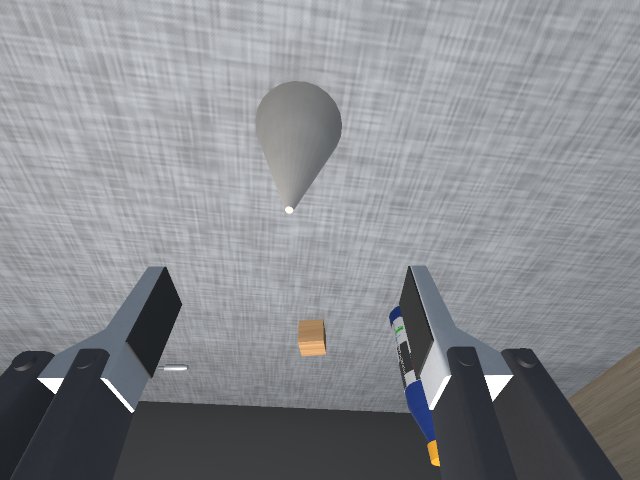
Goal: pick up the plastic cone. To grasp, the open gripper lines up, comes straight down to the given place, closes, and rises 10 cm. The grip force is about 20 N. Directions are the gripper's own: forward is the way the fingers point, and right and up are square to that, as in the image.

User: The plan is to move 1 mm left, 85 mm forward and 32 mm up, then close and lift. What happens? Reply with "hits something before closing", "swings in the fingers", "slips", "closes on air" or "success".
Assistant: closes on air

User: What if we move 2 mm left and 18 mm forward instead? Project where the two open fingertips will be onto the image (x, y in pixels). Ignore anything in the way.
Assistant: (186, 252) and (389, 251)

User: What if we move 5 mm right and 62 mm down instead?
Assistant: (222, 374) and (391, 373)
